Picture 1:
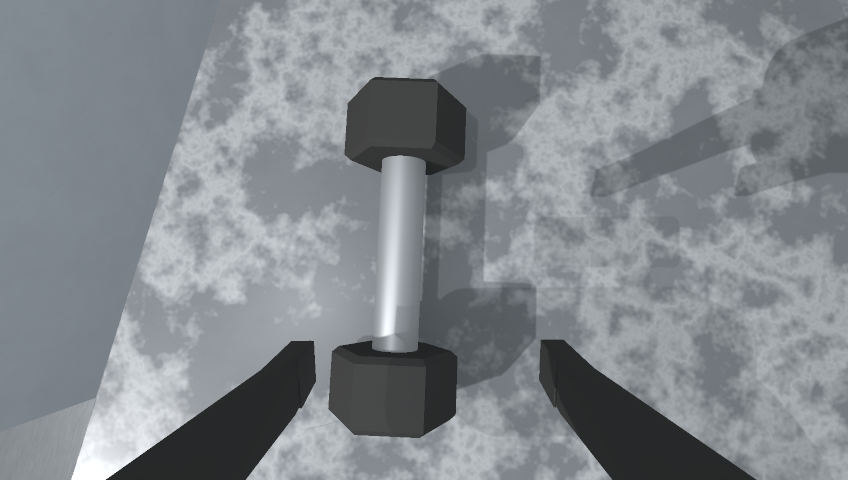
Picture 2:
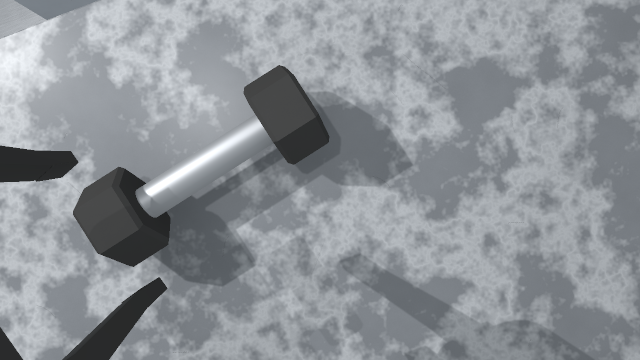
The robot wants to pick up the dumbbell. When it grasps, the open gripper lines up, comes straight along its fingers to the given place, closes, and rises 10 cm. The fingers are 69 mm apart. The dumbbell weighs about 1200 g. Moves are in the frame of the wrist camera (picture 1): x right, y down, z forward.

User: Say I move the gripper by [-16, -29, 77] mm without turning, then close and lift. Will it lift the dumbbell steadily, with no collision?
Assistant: No.
